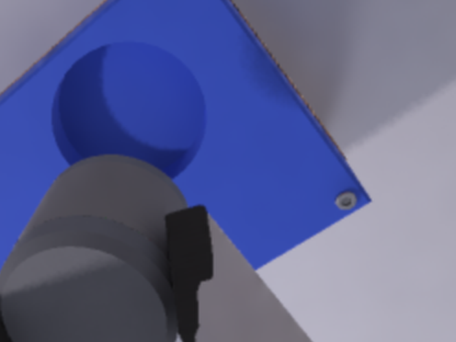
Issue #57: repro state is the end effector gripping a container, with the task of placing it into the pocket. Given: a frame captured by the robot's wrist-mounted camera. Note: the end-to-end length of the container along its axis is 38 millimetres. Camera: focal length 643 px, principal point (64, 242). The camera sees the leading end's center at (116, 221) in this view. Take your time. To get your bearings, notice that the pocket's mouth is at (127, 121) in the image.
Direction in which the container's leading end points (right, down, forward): [0.23, -0.49, 0.84]
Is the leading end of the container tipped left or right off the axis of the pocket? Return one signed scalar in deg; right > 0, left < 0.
4
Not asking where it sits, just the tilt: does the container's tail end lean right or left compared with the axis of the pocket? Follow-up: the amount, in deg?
Left, 4°
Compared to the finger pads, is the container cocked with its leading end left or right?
Right
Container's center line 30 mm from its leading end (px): (90, 294)
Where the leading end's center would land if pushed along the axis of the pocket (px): (129, 154)
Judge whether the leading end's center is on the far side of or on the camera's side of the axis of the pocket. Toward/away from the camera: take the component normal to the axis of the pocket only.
Far side
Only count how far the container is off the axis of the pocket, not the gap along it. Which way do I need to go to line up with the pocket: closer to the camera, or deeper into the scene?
Closer to the camera.
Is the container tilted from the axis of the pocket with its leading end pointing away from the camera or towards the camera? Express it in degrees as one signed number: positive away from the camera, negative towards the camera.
-3
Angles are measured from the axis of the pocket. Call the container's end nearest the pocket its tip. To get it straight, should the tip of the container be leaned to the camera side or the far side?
Lean it 3° to the far side.
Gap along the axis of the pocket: 45 mm
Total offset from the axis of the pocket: 10 mm
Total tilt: 5°
